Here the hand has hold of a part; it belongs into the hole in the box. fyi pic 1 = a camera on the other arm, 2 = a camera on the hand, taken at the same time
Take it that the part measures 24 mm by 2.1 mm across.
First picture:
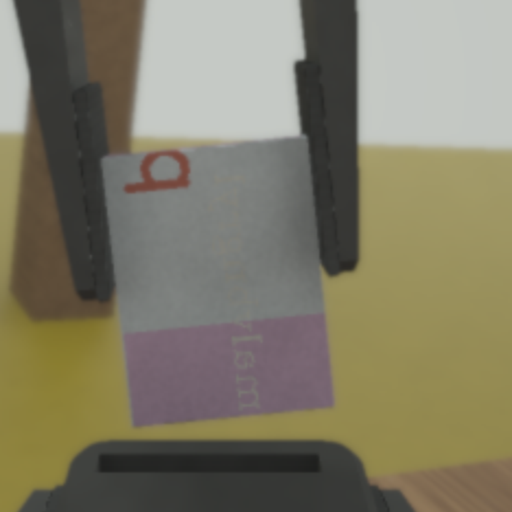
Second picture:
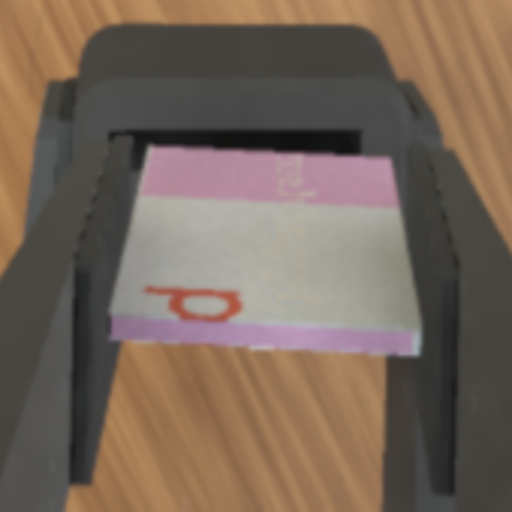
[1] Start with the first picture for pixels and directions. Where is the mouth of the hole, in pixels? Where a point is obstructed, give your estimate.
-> (208, 463)
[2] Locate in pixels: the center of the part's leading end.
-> (233, 414)
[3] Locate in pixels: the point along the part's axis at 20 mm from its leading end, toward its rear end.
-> (215, 247)
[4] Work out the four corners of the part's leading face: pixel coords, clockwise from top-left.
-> (133, 421), (333, 401), (335, 407), (131, 428)
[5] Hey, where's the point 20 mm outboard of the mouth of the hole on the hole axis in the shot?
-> (208, 298)
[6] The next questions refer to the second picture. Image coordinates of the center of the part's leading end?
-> (269, 162)
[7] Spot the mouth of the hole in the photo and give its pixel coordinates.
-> (235, 150)
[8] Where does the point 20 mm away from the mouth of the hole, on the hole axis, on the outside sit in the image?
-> (251, 256)
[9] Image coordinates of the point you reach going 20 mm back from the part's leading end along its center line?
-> (266, 259)
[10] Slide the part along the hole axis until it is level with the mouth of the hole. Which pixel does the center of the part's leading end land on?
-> (264, 137)
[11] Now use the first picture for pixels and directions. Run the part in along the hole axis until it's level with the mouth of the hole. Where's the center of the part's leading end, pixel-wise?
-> (233, 457)
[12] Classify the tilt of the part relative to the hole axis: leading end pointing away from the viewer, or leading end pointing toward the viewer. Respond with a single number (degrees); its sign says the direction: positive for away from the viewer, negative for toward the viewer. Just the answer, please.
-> -4
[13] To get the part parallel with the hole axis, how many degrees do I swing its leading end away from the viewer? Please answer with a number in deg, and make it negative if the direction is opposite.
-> 4
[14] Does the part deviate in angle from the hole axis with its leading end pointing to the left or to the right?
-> Right
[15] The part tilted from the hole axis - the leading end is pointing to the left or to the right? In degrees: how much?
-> 6° right
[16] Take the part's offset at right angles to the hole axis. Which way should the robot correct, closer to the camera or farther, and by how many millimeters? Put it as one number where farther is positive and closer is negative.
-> -1.4 mm
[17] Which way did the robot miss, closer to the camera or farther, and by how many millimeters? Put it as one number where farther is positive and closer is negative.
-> +1.4 mm
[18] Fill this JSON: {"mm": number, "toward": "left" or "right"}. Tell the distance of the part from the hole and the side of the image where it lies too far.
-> {"mm": 2.9, "toward": "right"}
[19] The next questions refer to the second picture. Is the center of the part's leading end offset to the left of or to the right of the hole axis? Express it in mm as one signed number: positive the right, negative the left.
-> 3.1
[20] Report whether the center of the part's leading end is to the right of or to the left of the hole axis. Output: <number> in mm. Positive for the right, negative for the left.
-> 3.1
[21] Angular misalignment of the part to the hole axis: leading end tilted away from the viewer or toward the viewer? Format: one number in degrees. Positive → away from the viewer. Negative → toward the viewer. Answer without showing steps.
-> 5
